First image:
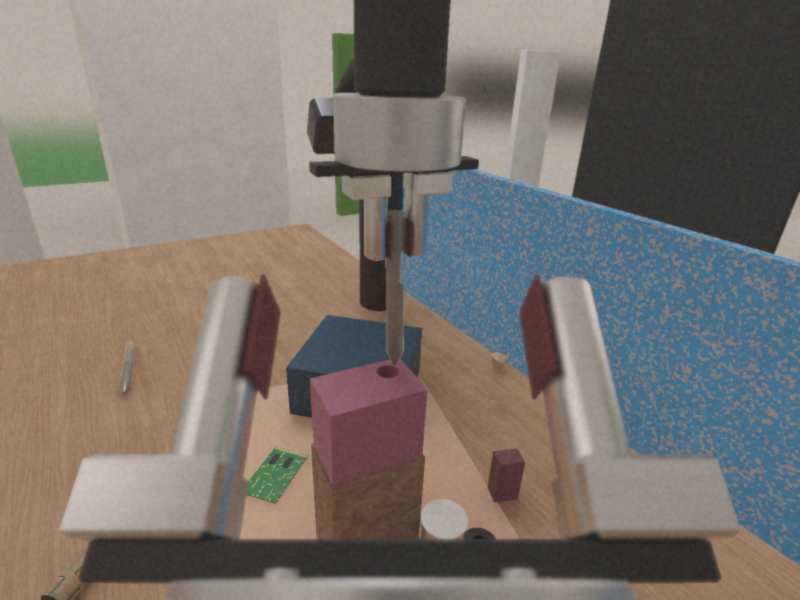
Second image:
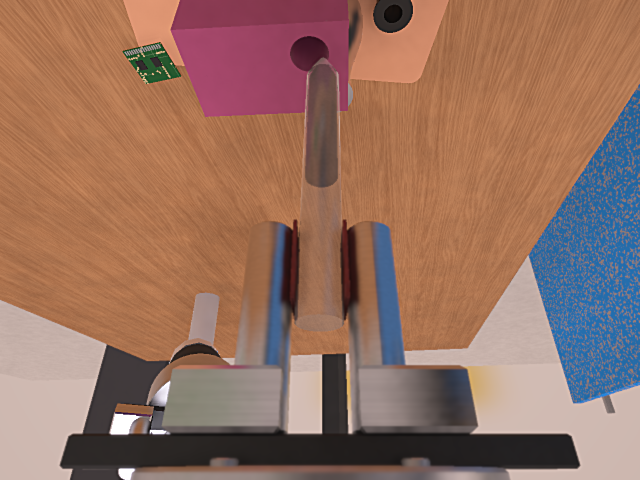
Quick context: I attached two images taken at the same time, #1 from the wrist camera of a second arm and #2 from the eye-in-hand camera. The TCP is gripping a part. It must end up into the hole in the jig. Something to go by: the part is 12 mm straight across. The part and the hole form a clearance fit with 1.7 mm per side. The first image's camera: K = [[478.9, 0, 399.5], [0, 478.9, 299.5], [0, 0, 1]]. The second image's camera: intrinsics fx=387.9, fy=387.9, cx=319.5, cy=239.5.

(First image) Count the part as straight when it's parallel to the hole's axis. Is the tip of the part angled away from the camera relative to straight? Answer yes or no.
no
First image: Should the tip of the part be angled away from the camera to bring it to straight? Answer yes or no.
yes
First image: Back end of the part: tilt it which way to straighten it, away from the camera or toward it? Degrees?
Toward the camera, 2°
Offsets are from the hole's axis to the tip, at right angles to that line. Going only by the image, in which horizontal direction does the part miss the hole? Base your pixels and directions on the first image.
Rightward
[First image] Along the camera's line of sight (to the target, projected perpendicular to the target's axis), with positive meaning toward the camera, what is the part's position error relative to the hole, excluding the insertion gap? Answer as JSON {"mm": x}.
{"mm": -2}
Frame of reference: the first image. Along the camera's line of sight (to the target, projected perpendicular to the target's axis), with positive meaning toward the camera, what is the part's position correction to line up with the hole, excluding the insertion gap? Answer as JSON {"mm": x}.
{"mm": 2}
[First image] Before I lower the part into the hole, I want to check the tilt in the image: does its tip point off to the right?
Yes
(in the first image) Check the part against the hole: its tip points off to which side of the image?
Right
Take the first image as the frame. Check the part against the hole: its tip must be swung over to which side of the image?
Left
